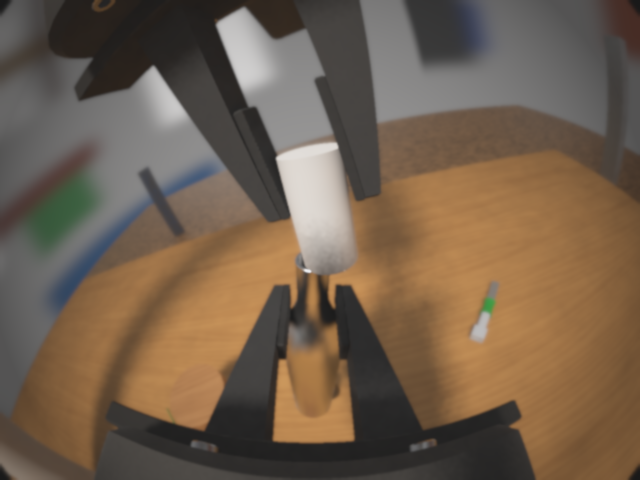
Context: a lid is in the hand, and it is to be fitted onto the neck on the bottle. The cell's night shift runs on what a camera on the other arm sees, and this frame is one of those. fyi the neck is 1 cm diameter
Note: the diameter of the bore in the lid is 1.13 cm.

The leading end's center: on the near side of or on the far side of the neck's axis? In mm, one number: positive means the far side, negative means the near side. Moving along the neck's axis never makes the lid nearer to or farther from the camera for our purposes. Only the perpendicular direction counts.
-3.1

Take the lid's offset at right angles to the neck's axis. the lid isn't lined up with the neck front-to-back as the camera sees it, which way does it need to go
back, away from the camera

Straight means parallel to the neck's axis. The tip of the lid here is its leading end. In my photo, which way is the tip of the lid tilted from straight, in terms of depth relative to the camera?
Toward the camera

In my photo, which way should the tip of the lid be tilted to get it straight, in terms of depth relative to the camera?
Away from the camera

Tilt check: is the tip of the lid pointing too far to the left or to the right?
right

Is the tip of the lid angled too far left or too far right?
Too far right
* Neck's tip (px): [312, 259]
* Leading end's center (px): [331, 258]
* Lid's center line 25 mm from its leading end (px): [311, 164]
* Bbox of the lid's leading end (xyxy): [305, 243, 358, 275]
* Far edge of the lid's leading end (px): [331, 243]
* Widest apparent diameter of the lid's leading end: 54 px
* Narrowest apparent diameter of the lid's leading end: 31 px
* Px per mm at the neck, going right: 3.6
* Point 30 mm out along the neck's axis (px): [313, 151]
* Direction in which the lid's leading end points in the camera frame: [0.19, 0.84, 0.50]
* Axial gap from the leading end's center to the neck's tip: 3.1 mm
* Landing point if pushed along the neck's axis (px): [330, 267]
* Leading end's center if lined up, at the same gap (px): [312, 250]
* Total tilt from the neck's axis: 13°
